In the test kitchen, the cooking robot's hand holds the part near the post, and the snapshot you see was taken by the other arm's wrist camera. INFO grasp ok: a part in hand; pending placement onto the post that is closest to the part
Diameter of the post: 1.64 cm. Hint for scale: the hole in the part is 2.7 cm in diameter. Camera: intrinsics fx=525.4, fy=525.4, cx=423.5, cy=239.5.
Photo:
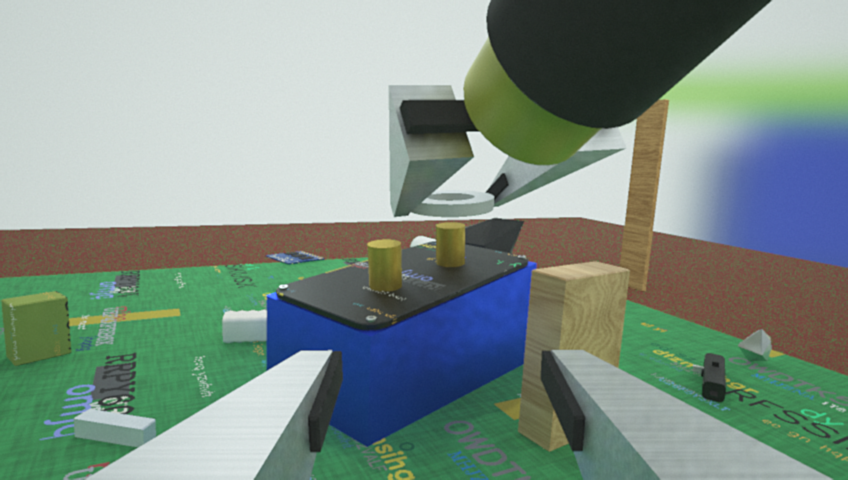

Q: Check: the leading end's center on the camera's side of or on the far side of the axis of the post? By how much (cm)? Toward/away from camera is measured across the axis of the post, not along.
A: Hard to tell from this view: probably between 0.60 cm to the camera's side and 0.50 cm to the far side. I'd look again from closer, or from another side.
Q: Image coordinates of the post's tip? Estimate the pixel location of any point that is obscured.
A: [450, 225]
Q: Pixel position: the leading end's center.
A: [450, 208]
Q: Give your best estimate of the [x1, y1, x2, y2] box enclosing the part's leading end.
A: [407, 201, 493, 217]
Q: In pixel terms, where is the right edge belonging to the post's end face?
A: [465, 225]
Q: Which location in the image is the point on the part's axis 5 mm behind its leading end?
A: [450, 200]
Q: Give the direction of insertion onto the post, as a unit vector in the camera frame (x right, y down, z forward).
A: [0.01, 0.97, 0.24]
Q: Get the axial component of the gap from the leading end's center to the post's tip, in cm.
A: 0.94 cm
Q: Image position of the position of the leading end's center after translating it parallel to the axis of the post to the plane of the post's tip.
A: [450, 225]
